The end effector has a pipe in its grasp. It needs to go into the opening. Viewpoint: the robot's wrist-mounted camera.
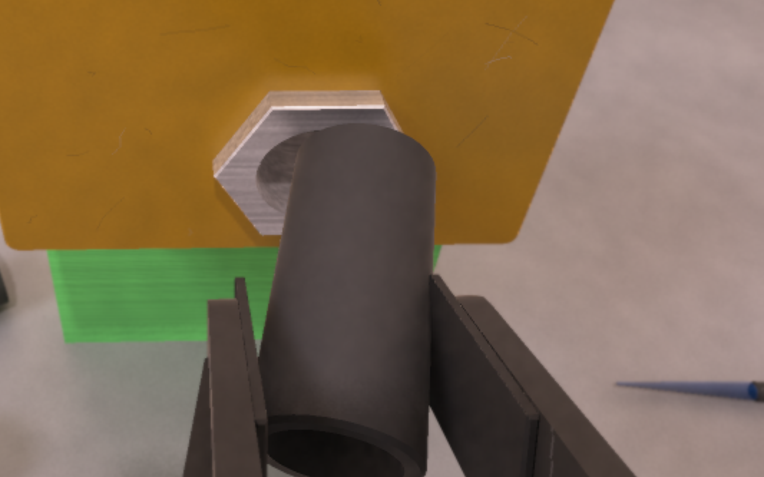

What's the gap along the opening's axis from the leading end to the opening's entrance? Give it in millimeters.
9.0 mm
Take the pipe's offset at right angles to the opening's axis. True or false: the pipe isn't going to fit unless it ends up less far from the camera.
False
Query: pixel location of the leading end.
[364, 169]
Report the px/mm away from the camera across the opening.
3.7
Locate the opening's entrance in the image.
[318, 176]
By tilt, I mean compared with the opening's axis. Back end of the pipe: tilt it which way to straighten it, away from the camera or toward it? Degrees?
Toward the camera, 3.5°
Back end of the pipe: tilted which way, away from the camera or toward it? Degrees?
Away from the camera, 3.5°
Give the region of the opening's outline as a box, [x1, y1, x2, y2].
[255, 130, 381, 218]
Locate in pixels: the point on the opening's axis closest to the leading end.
[325, 212]
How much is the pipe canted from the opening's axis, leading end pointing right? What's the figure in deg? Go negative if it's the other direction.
15.7
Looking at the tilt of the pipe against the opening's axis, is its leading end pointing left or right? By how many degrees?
15.7 degrees right
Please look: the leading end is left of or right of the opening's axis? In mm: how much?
8.2 mm right
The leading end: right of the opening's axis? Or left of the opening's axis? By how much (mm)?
8.2 mm right
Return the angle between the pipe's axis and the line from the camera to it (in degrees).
51.4
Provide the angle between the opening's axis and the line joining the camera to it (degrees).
46.5
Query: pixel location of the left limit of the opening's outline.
[257, 188]
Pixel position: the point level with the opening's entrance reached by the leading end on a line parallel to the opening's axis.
[355, 134]
